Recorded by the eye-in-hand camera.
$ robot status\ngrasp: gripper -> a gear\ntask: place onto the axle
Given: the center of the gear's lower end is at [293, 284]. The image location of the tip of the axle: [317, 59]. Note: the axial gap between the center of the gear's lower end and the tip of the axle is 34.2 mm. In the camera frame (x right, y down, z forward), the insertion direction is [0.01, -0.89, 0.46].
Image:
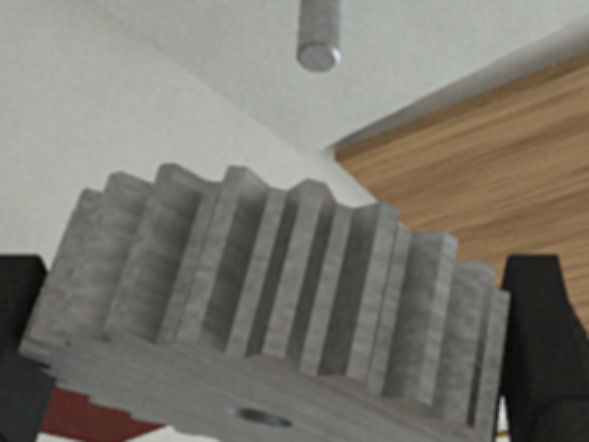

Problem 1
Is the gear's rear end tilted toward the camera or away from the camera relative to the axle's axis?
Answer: Away
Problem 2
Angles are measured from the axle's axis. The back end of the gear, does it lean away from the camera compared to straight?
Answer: Yes
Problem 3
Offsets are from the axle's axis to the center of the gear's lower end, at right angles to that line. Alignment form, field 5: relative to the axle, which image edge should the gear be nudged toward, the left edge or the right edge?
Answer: Right edge
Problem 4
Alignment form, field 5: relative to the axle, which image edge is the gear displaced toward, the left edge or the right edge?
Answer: Left edge
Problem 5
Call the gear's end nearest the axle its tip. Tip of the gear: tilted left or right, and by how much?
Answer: Right by 10°
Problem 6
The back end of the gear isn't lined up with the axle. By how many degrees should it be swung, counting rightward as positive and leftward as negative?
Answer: +10°
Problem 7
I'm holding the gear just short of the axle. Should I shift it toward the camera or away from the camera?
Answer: I should shift it away from the camera.
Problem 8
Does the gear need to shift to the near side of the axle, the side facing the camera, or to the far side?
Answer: far
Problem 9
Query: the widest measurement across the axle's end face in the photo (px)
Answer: 36 px
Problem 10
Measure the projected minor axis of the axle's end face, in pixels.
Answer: 26 px
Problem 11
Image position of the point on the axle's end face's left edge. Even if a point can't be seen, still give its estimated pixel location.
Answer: [299, 58]
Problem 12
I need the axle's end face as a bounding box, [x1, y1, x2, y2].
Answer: [299, 46, 336, 72]
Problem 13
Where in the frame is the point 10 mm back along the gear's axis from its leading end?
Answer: [271, 371]
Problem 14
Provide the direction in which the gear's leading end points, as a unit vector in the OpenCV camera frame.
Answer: [0.19, -0.91, 0.37]
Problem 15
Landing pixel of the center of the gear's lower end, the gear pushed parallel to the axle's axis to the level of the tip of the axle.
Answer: [307, 51]
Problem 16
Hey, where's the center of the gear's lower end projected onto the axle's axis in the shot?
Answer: [305, 291]
